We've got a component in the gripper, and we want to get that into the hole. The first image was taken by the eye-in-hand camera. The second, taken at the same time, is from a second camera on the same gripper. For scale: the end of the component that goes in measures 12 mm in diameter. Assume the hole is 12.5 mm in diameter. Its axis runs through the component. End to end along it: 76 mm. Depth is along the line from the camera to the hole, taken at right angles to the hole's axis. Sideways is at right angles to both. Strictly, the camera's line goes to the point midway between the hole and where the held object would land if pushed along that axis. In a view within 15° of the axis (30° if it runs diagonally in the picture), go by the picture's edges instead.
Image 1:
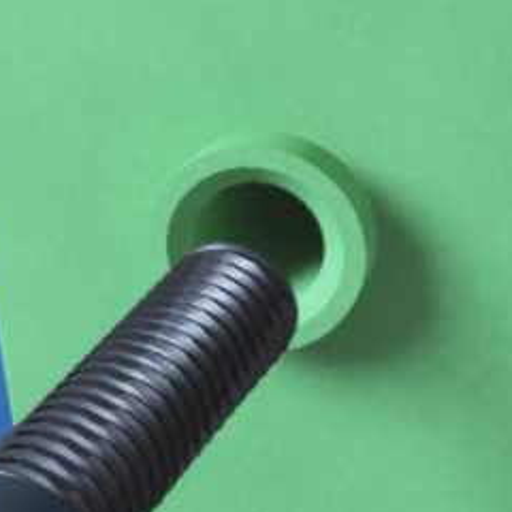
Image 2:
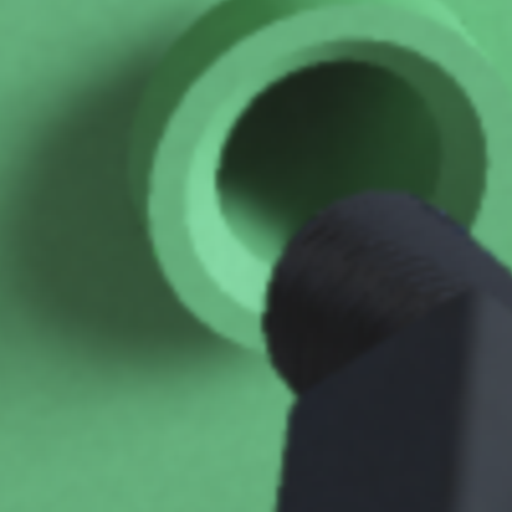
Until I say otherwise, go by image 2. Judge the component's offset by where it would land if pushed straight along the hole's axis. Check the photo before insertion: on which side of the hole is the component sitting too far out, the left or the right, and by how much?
The left, 2 mm
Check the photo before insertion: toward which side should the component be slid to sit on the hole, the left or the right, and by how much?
The right, 2 mm
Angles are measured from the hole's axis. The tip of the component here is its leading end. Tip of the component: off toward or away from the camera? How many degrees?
Away, 11°
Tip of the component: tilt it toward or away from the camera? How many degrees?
Toward, 11°
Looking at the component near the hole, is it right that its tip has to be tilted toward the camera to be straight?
Yes
